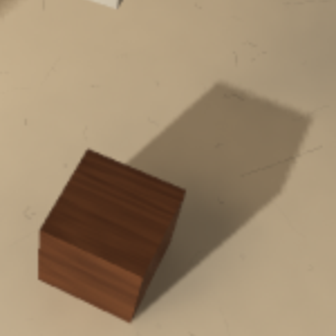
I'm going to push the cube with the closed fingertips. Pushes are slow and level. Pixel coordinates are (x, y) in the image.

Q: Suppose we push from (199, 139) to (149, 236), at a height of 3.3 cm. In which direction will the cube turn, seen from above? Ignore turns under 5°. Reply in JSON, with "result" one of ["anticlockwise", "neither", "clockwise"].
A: {"result": "clockwise"}
